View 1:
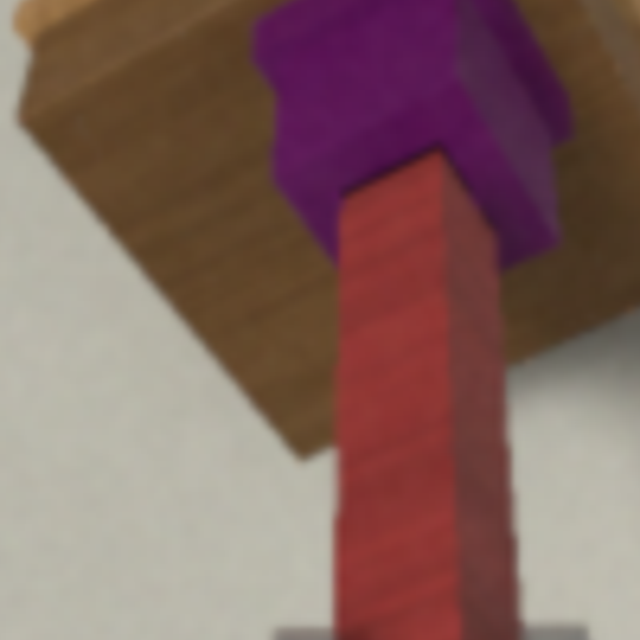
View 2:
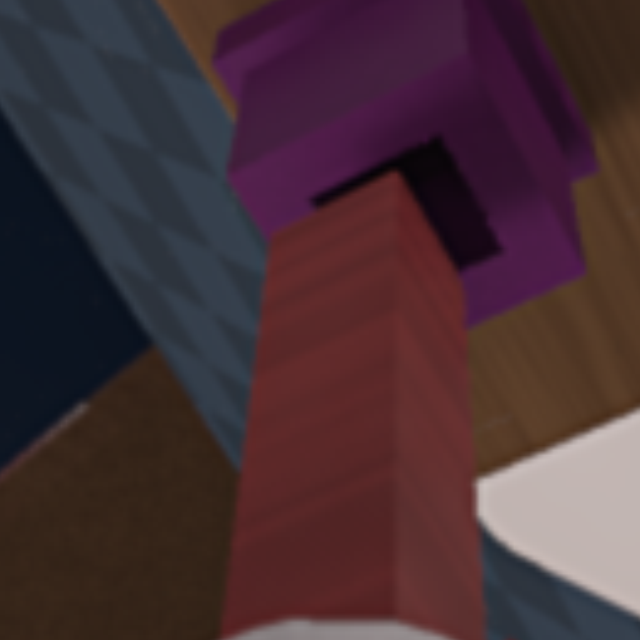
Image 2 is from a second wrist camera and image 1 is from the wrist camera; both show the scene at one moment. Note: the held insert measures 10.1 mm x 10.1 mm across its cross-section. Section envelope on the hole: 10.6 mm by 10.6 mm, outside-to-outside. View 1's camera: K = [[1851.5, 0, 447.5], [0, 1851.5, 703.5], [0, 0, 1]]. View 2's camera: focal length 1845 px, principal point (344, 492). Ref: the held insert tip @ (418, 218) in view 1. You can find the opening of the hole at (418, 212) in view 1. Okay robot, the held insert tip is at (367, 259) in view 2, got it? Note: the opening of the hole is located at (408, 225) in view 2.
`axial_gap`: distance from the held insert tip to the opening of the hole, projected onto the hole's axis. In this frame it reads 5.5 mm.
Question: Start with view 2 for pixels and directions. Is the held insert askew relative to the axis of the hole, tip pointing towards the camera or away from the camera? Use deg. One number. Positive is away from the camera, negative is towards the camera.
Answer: 0

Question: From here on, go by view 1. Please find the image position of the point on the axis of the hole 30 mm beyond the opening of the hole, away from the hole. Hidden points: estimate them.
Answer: (422, 421)

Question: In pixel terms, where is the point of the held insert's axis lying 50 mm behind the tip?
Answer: (429, 620)

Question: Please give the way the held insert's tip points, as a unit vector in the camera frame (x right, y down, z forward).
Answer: [-0.03, -0.75, 0.66]

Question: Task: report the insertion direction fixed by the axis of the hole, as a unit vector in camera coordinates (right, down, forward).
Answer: [-0.02, -0.75, 0.66]

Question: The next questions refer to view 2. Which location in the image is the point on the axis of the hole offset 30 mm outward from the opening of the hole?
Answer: (410, 449)

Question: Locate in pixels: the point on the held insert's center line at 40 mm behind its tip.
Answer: (358, 605)

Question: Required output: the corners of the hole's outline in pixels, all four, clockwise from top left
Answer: (310, 199), (439, 134), (505, 251), (379, 311)

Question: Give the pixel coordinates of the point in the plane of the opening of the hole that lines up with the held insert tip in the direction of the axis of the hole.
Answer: (369, 225)

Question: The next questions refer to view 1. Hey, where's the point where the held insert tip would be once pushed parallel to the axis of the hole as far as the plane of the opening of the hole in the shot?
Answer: (418, 184)

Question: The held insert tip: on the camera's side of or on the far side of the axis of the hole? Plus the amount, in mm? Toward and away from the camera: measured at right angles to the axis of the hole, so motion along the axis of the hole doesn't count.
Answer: camera's side, 3 mm
